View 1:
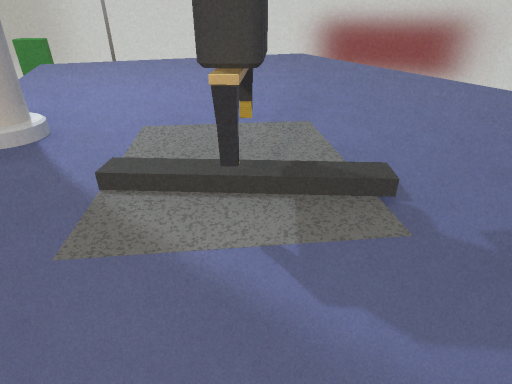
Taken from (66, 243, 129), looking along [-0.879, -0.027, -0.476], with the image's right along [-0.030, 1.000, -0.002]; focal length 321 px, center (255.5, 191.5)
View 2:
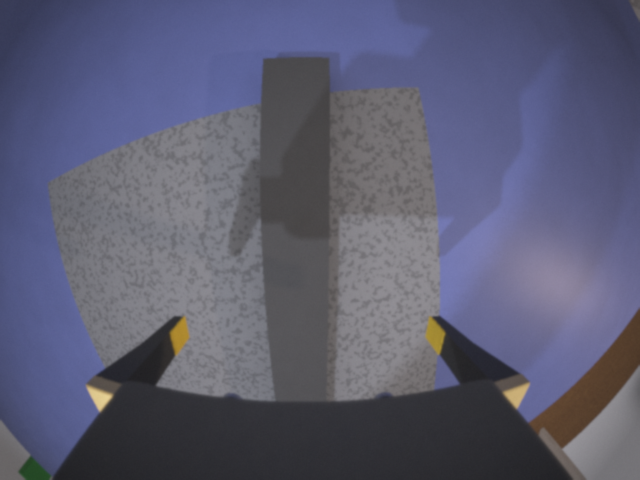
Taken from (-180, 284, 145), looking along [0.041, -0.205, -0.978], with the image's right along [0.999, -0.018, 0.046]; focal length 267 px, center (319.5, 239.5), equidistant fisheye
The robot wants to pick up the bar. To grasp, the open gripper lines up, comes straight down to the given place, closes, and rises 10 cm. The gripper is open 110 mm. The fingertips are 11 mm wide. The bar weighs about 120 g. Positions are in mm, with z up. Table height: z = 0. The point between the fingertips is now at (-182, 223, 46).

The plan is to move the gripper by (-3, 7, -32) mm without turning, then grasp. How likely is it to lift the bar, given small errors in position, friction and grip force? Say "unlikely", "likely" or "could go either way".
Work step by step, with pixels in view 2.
Open fingertips: (202, 286) and (400, 287)
Their height above the table: 13 mm
Way in: clear.
The fingers overlap it by 3 mm from their tips.
Width at the pads: 33 mm
Once gripped, the pads press on it head-on.
Weight: about 120 g
Center of mass: (297, 291), 4 mm horizontally from the middle of where it's gripped
The pads can hold that.
Answer: likely

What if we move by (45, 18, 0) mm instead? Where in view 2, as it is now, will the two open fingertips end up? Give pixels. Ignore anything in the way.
(282, 292) and (507, 282)

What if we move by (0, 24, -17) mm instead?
(192, 267) and (418, 267)

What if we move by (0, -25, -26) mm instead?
(214, 342) and (403, 341)

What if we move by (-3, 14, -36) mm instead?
(203, 273) and (398, 274)
